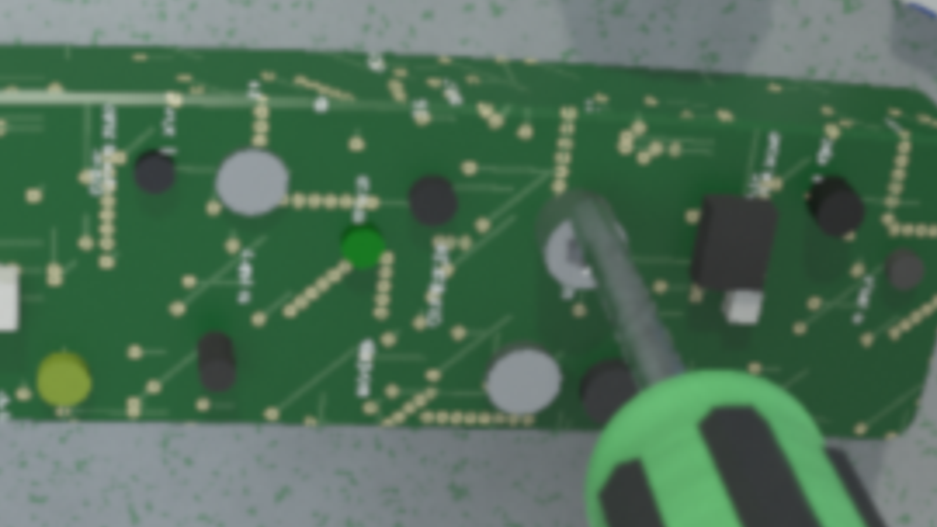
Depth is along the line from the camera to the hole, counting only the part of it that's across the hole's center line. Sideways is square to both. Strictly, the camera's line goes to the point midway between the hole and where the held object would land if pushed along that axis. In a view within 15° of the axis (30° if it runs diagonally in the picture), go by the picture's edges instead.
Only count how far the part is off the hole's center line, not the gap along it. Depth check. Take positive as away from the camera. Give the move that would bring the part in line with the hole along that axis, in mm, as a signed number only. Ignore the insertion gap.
+7.8
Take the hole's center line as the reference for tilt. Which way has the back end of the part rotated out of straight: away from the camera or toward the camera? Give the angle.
Toward the camera, 9°
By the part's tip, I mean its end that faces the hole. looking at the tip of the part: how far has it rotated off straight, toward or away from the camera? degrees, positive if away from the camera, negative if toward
+9°
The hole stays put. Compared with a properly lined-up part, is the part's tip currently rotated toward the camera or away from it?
The tip is rotated 9° away from the camera.
